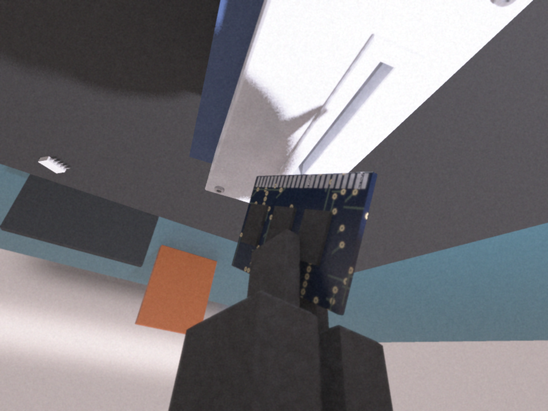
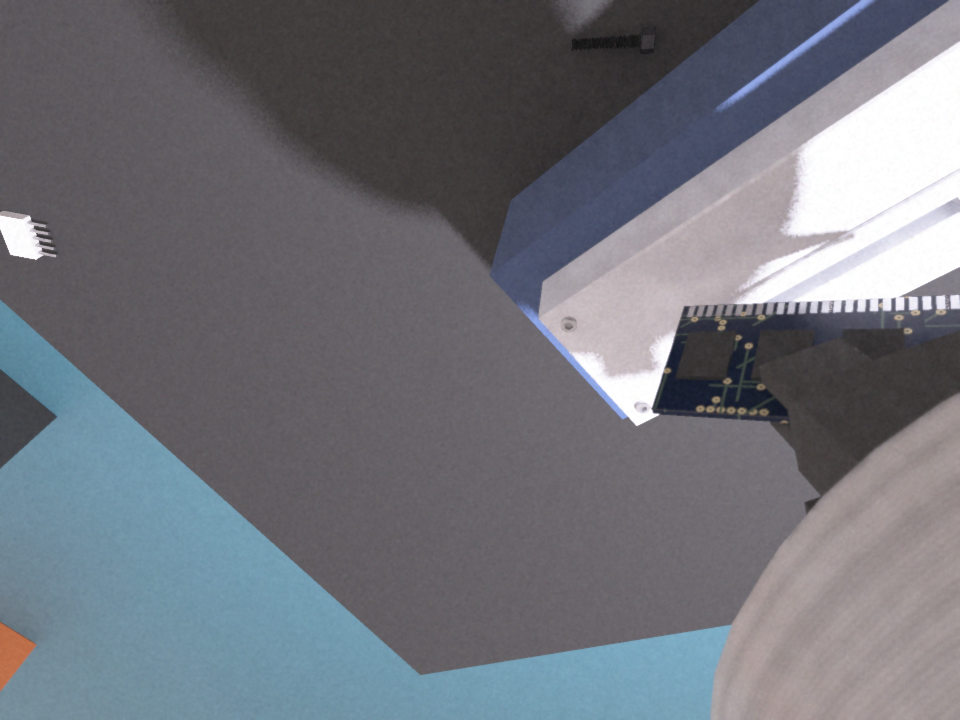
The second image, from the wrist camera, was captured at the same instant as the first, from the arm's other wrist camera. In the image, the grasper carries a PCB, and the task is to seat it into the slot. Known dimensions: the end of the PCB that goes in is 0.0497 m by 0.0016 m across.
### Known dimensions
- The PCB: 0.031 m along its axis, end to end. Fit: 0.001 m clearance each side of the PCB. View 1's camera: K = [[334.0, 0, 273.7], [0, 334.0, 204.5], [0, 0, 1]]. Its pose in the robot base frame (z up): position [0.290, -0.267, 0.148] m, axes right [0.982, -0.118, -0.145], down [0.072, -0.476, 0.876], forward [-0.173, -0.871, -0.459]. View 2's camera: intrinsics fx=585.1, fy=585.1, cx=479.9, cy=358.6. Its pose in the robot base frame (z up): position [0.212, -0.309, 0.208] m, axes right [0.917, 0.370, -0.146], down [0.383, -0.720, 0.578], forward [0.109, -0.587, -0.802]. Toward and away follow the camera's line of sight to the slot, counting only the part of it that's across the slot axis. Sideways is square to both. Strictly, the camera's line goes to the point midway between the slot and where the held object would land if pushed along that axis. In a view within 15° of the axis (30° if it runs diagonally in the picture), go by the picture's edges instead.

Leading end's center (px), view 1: (304, 174)
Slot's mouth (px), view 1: (331, 133)
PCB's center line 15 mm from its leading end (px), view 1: (290, 226)
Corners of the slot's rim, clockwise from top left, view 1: (380, 62), (394, 68), (301, 177), (292, 175)
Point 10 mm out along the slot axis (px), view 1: (328, 162)
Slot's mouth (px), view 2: (828, 275)
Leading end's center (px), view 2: (808, 303)
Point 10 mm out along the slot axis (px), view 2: (844, 297)
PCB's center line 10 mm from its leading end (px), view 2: (804, 336)
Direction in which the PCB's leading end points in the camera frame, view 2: [0.41, -0.71, 0.57]
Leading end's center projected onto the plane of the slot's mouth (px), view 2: (792, 275)
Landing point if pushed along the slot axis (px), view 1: (308, 140)

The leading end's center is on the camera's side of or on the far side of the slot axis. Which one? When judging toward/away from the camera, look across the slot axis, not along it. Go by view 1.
Far side

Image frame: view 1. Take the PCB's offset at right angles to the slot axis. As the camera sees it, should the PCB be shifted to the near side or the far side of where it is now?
the near side

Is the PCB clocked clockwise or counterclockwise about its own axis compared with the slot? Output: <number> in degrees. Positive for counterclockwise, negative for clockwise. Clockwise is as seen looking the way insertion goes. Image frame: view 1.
-20

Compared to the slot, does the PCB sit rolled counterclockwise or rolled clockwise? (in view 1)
Clockwise

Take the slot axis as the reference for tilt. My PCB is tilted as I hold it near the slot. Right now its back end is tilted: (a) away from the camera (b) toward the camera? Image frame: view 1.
a

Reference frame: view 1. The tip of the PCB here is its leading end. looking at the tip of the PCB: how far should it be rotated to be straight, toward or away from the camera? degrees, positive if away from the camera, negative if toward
+20°

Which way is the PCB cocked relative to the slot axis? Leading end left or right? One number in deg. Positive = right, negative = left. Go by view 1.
9
